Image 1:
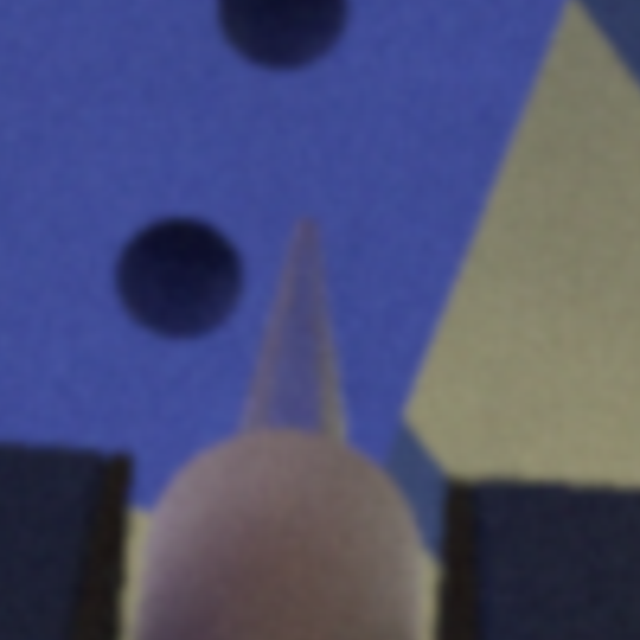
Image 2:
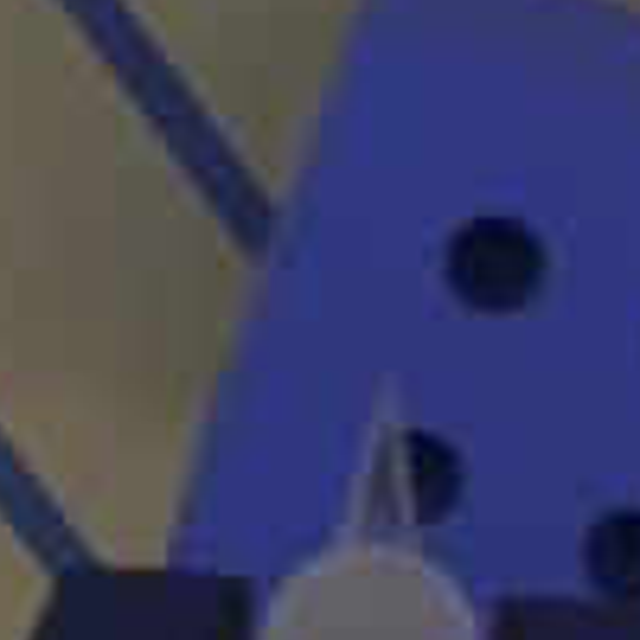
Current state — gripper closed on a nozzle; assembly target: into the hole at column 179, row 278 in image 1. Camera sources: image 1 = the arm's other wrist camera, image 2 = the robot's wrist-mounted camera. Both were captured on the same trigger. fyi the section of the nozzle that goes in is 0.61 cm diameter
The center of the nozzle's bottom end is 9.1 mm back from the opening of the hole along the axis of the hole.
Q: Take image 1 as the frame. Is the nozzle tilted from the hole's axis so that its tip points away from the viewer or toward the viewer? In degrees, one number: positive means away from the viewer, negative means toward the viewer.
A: 2

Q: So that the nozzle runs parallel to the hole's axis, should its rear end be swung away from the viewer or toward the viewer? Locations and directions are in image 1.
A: Away

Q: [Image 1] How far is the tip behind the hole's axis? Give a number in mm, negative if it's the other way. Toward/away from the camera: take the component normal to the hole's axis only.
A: -7

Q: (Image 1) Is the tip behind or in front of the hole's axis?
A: In front
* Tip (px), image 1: (306,228)
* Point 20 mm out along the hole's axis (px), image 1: (158,427)
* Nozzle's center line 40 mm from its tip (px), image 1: (284,535)
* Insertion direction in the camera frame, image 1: [0.01, -0.24, 0.97]
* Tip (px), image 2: (388,390)
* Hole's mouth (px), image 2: (494,264)
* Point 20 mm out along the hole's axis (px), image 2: (497,342)
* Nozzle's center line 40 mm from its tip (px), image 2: (371,627)
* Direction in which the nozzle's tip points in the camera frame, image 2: [0.01, -0.21, 0.98]
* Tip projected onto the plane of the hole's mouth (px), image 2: (391,353)
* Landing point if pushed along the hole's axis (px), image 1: (310,168)

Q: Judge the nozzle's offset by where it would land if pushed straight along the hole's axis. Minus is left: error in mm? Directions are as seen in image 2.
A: -7 mm

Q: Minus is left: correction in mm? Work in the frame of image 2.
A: 7 mm

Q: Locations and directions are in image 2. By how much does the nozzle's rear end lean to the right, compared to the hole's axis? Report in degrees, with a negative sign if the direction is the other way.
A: 0
